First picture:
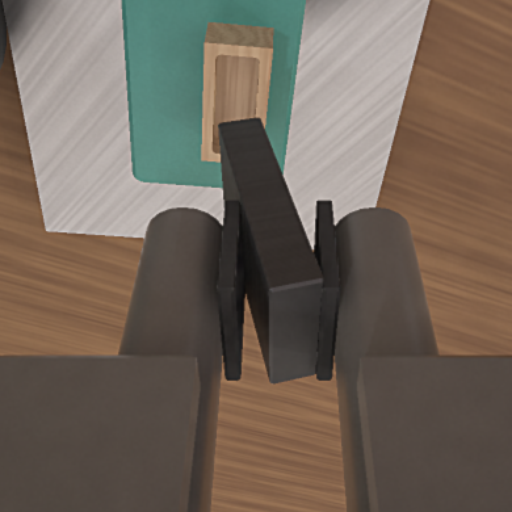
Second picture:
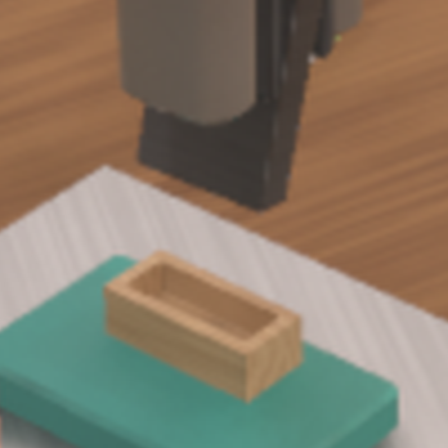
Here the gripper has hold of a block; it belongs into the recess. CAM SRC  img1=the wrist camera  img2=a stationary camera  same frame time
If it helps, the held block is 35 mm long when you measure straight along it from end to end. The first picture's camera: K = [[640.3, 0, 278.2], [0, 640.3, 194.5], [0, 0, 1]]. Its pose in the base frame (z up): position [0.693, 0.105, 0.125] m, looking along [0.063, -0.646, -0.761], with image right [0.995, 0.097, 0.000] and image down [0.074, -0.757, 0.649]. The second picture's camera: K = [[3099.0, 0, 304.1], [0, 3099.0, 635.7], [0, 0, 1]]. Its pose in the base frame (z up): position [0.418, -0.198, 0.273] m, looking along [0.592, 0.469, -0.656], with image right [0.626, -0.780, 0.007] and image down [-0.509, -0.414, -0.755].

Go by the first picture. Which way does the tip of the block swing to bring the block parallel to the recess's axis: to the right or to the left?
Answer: Right
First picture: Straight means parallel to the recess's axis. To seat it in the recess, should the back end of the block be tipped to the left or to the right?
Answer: left
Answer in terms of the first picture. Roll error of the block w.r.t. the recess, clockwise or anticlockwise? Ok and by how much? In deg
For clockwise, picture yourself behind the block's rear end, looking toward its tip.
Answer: Anticlockwise, 6 degrees
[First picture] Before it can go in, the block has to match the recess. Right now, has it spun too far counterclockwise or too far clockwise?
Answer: counterclockwise
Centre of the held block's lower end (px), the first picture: [241, 169]
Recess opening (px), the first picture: [234, 108]
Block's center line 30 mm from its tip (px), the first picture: [286, 309]
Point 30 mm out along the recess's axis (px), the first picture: [224, 214]
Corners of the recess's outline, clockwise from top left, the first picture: [215, 54], [260, 58], [252, 156], [211, 153]
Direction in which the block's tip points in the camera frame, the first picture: [-0.24, -0.66, 0.71]
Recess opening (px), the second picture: [202, 300]
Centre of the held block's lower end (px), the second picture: [210, 183]
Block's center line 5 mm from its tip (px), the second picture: [215, 149]
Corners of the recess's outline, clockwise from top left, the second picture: [124, 284], [161, 259], [281, 316], [244, 342]
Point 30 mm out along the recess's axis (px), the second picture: [198, 116]
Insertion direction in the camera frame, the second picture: [-0.01, 0.75, 0.66]
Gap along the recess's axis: 1.85 cm
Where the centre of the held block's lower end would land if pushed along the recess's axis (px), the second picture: [211, 294]
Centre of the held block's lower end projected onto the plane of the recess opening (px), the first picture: [245, 109]
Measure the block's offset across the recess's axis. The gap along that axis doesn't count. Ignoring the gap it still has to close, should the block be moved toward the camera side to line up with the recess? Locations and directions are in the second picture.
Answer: Yes
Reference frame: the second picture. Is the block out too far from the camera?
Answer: Yes
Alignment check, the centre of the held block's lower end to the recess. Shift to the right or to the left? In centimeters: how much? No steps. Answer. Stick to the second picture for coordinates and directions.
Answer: Left, 0.14 cm
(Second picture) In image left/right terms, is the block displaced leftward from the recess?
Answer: No
